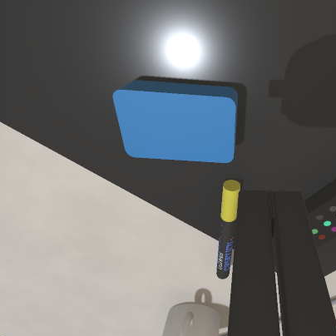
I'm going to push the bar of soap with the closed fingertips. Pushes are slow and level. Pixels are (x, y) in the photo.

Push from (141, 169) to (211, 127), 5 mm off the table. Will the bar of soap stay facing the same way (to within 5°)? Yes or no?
No
